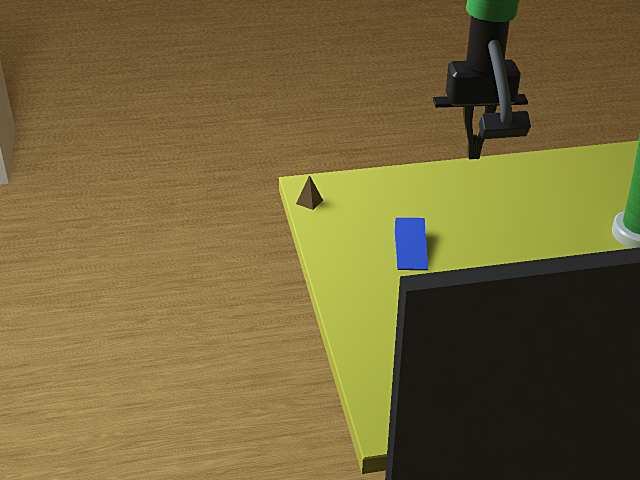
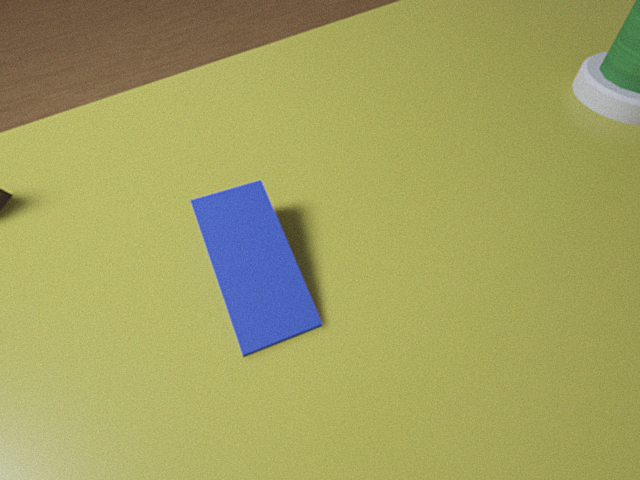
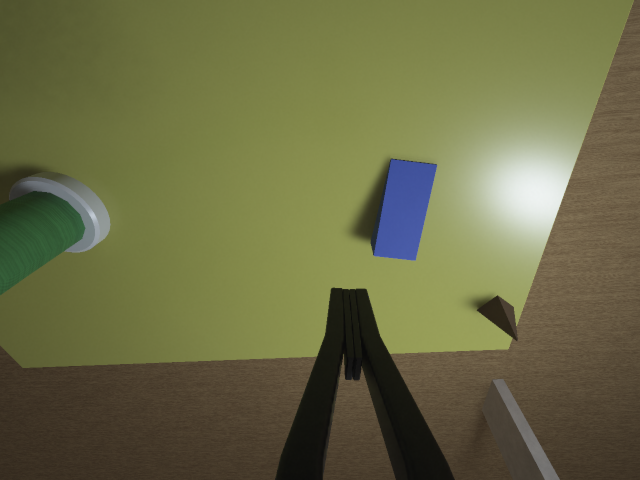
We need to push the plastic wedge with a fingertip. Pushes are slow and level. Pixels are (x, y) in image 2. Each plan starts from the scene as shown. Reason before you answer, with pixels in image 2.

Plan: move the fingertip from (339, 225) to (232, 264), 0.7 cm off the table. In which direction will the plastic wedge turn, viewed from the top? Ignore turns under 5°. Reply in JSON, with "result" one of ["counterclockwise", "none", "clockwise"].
Center of mass: (247, 248)
Looking along the push, its line passes 0.5 cm left of the center of mass.
Pushing on the left turns it clockwise.
Answer: {"result": "clockwise"}

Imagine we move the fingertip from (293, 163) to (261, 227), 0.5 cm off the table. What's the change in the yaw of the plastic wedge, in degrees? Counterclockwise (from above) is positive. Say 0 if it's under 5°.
Center of mass: (247, 248)
The line of the push goes through the center of mass.
The fingertip meets that side 50° from head-on, so it slides along it, and the force ends up right of the center of mass.
That turns it counterclockwise.
Answer: 15

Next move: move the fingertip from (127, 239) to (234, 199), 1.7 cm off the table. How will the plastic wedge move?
Center of mass: (247, 248)
Looking along the push, its line passes 3.5 cm left of the center of mass.
Pushing on the left turns it clockwise.
Answer: It slides, and turns clockwise by about 30° (seen from above).

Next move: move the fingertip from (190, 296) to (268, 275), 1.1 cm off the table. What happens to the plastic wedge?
Center of mass: (247, 248)
Looking along the push, its line passes 2.4 cm right of the center of mass.
Pushing on the right turns it counterclockwise.
Answer: It slides, and turns counterclockwise by about 40° (seen from above).

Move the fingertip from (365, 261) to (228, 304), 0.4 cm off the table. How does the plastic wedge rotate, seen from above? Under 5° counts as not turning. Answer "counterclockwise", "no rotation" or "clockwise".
Center of mass: (247, 248)
Looking along the push, its line passes 3.1 cm left of the center of mass.
Pushing on the left turns it clockwise.
Answer: clockwise
